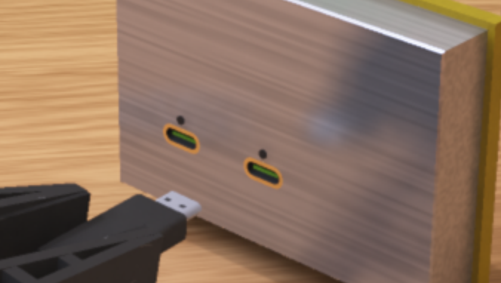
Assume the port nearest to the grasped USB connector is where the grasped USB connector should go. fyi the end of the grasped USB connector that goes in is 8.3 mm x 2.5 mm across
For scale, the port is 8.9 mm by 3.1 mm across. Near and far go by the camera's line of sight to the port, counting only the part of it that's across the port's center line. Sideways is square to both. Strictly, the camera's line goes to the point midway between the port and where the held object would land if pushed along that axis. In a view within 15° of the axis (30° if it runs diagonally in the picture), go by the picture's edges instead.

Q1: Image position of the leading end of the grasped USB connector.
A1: x=186, y=202
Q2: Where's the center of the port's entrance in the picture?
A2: x=263, y=173
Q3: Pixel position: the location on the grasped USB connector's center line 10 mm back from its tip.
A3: x=151, y=221
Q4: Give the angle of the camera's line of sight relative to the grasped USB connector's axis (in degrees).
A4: 48°
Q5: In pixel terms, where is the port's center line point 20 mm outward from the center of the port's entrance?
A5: x=193, y=209
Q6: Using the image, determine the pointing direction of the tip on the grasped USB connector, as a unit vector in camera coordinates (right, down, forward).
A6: [0.52, -0.28, 0.81]
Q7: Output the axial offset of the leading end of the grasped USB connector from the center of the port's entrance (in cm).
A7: 1.92 cm
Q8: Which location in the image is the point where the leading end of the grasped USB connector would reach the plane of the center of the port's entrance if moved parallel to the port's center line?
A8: x=252, y=167
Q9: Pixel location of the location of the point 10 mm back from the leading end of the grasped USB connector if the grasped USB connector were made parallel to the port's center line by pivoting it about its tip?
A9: x=148, y=221
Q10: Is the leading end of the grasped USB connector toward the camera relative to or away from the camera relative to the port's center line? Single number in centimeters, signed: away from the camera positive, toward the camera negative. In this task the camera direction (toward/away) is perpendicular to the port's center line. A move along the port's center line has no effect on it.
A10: +0.20
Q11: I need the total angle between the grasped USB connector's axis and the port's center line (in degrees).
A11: 4°
